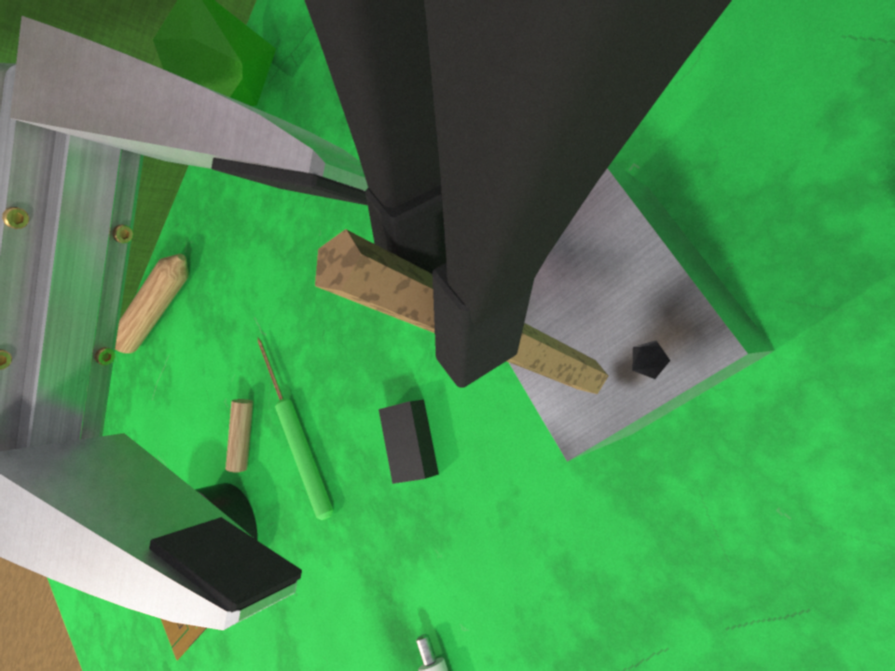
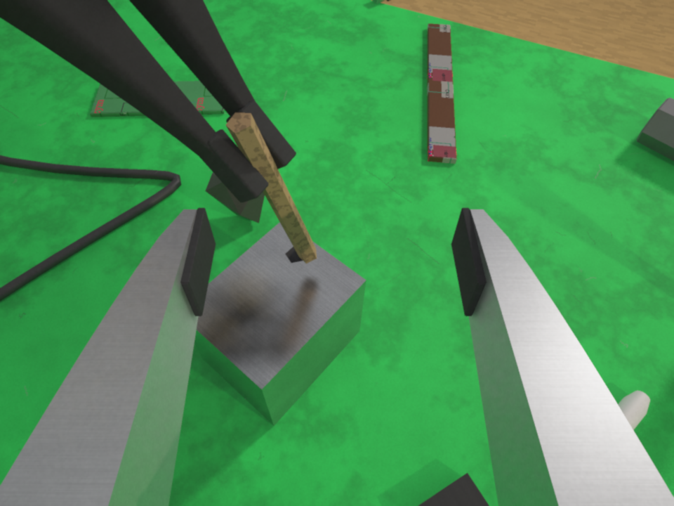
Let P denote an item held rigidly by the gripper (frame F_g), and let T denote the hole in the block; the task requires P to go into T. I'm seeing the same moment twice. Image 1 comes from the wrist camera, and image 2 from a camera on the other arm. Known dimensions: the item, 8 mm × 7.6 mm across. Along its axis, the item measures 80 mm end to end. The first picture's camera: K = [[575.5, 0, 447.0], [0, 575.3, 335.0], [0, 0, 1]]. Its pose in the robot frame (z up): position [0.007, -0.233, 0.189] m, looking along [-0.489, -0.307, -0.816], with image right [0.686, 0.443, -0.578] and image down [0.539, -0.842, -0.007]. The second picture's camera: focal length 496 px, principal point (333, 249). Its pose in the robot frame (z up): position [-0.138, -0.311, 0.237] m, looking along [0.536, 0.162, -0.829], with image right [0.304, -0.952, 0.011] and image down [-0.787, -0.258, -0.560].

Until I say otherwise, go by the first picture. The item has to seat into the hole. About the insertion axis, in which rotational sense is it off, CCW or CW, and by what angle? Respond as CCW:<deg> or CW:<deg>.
CCW:9
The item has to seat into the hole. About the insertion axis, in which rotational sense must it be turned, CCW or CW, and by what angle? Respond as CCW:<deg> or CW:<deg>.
CW:9
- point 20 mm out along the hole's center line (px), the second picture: (293, 228)
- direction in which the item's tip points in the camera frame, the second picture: [0.20, 0.48, 0.85]
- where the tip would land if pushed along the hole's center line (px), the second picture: (309, 270)
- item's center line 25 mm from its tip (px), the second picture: (292, 223)
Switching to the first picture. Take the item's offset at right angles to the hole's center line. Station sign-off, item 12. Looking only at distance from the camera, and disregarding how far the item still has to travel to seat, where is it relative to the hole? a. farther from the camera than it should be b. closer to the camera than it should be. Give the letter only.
a
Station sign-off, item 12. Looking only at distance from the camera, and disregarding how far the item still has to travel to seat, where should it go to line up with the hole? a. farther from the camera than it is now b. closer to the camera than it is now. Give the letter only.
b
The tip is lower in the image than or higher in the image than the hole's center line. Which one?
lower
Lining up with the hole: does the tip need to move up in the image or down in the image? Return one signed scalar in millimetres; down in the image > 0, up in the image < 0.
-3
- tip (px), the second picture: (308, 254)
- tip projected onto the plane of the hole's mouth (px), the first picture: (609, 375)
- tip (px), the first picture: (591, 377)
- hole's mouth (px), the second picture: (295, 254)
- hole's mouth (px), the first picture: (649, 359)
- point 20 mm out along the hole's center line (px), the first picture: (621, 362)
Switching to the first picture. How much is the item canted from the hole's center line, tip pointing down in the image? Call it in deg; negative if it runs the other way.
13
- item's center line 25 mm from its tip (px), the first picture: (542, 355)
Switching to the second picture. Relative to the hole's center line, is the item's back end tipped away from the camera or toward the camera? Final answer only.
toward
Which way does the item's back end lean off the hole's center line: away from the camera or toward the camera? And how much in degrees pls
toward, 3°
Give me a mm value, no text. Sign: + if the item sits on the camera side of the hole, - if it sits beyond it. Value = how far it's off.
9
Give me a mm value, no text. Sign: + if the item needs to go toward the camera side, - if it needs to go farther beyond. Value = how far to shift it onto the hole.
-9
